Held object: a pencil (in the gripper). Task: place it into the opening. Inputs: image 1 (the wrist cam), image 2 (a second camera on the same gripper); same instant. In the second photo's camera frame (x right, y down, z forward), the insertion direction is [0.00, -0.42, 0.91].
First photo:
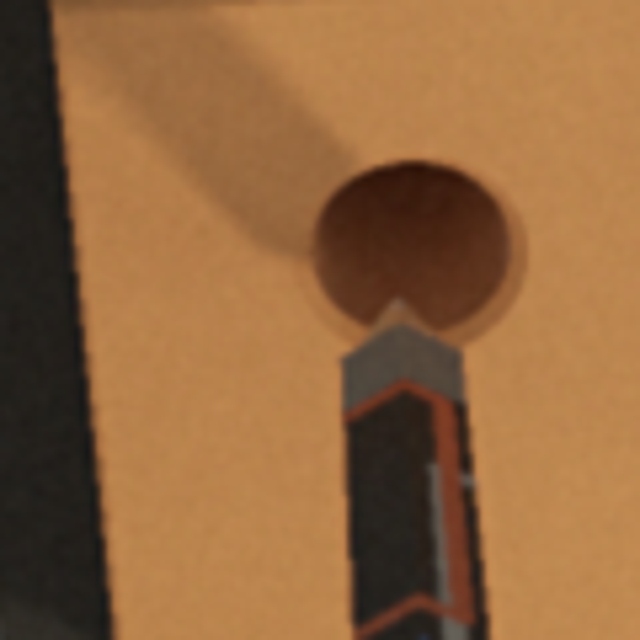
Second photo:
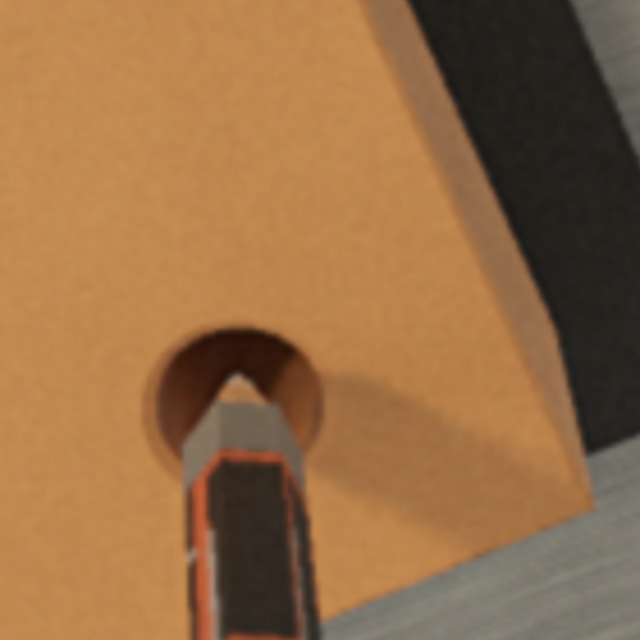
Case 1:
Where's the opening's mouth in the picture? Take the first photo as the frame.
(411, 257)
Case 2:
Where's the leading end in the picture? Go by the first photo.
(397, 305)
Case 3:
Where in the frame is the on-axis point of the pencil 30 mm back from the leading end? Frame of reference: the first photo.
(414, 549)
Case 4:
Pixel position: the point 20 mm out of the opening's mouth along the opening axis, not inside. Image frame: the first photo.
(423, 432)
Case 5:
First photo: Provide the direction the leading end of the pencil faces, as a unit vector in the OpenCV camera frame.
[-0.02, -0.48, 0.88]
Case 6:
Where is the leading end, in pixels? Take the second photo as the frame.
(237, 380)
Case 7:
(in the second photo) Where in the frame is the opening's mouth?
(240, 411)
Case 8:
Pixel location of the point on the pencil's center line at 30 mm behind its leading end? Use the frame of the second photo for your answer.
(252, 590)
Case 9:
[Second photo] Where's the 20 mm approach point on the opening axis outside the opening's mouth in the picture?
(241, 528)
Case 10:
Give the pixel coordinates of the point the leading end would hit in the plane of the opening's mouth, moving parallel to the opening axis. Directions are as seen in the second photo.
(237, 374)
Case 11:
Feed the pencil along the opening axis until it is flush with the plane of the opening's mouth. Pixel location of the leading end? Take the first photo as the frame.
(396, 296)
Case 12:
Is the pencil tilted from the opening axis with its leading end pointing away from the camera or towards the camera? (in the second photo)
Towards
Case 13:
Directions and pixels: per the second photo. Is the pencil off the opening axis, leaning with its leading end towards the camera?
Yes
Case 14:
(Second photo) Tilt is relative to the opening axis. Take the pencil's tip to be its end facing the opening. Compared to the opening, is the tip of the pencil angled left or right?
Left.
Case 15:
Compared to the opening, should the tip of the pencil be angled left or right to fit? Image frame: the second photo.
Right.
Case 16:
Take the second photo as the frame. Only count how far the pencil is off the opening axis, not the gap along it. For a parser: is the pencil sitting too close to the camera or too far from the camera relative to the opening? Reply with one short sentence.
It is too close to the camera.
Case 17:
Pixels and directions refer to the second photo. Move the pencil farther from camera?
Yes
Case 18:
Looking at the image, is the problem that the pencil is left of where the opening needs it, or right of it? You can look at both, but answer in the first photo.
It's left of it.
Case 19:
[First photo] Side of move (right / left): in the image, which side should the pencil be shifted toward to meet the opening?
Right
